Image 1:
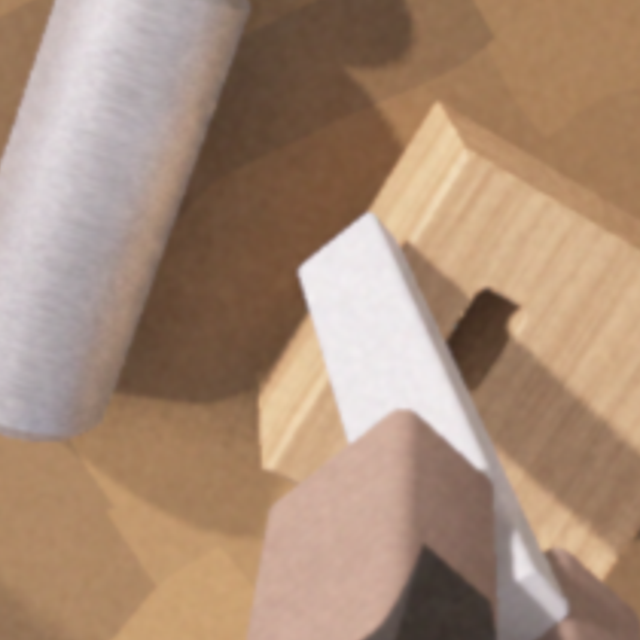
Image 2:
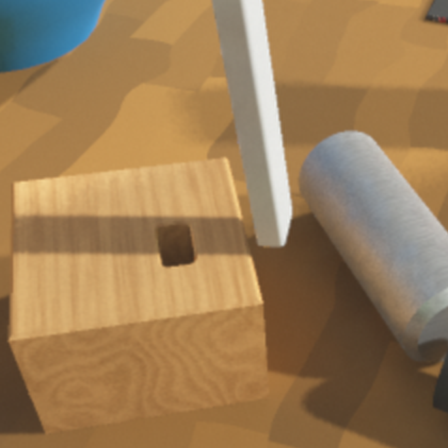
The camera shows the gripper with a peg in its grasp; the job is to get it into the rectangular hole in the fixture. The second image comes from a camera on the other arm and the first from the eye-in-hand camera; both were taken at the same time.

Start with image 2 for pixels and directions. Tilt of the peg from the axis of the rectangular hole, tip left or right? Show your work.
Tip at (275, 228)
30 mm back along its center line: (248, 67)
If it were straight, that would be at (267, 66)
The difference has a component of 18.4 px left
At about 6.8 px/mm, that's 18.4 / 6.8 = 2.7 mm
Its rear end leans asin(2.7 / 30) = 5° that way, so its tip points right
=> right

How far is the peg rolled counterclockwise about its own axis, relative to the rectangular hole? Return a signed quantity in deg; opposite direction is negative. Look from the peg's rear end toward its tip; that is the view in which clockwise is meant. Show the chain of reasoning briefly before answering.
Across its tip, its midline runs from (261, 228) to (288, 228)
Matched to the rectangular hole, that would run from (261, 231) to (288, 225)
So it's rolled about 20° clockwise
=> -20

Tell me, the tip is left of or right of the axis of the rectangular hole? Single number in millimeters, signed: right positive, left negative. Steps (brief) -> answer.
Tip at (275, 228), rectangular hole at (175, 243)
Gap along the axis ≈ 1.7 mm
Pushed straight in, it lands at (275, 236)
Its miss has a component of 100.4 px right
Scale that way ≈ 5.78 px/mm
Offset = 100.4 / 5.78 = 17.4 mm
=> 17.4
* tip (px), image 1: (348, 256)
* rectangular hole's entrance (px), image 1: (478, 341)
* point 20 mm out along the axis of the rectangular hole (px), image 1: (508, 415)
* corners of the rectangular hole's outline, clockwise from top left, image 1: (482, 285), (529, 311), (473, 397), (427, 371)
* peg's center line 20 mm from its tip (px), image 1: (377, 333)
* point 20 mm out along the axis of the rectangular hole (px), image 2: (158, 143)
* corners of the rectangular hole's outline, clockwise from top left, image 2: (155, 225), (188, 221), (196, 262), (161, 266)
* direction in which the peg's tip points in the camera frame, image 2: [0.07, 0.63, 0.77]
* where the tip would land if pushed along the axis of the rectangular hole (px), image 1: (346, 251)

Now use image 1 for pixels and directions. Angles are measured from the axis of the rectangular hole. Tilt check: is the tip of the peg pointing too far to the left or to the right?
left

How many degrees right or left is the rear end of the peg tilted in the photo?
2° right.

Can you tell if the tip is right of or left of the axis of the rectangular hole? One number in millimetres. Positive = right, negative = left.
-10.0

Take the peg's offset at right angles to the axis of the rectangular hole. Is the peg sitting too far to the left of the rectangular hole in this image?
Yes
